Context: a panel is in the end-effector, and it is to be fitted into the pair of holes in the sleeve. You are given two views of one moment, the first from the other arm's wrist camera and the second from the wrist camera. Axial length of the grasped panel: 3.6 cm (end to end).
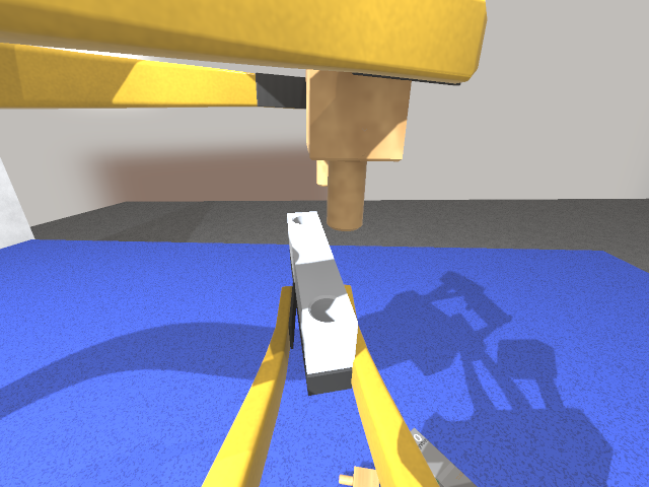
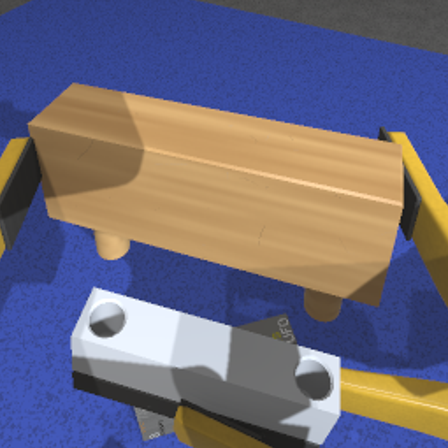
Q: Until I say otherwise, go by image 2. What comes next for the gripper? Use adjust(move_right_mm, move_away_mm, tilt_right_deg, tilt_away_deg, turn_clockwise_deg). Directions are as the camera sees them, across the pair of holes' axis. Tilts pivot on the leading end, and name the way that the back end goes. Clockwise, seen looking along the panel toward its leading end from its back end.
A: adjust(2.9, -6.2, 9, -2, -6)
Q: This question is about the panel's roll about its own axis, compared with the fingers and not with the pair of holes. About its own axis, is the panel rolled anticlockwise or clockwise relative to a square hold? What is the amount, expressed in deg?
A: clockwise, 19.3 degrees
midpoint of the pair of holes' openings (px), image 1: (312, 252)
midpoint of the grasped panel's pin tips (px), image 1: (333, 200)
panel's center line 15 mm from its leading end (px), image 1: (335, 141)
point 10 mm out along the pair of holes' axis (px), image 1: (312, 221)
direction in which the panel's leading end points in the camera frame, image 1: [-0.02, 0.93, 0.37]
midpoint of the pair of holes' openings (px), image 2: (208, 346)
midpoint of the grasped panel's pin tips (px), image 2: (211, 275)
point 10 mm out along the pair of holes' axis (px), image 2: (215, 321)
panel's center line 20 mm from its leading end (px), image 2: (210, 203)
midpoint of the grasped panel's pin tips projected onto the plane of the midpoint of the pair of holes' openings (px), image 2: (202, 314)
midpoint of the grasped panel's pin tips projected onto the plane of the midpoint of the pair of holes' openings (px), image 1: (332, 245)
